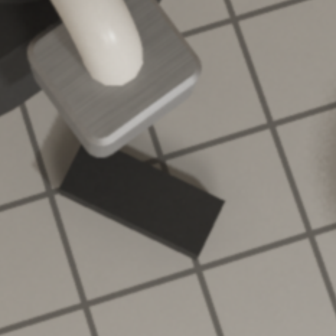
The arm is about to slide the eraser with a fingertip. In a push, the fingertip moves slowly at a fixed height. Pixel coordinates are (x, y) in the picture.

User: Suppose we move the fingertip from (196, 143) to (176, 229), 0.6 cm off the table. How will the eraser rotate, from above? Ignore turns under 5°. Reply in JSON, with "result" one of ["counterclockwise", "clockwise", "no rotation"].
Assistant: {"result": "clockwise"}
